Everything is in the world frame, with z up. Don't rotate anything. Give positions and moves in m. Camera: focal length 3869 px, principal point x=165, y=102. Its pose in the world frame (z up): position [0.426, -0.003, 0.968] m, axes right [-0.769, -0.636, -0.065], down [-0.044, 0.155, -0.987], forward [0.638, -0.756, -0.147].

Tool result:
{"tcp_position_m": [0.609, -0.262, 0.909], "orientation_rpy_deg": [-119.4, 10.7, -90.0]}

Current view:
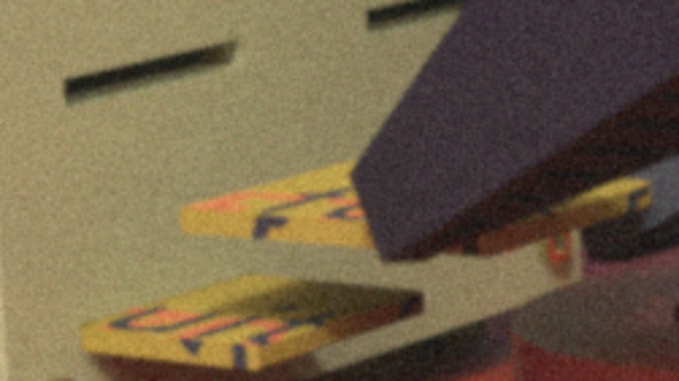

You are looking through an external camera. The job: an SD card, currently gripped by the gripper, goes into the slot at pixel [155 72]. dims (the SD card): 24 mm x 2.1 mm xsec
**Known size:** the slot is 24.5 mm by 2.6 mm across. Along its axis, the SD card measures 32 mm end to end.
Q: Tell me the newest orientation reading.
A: [-119.4, 10.7, -90.0]
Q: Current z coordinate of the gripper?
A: 0.909
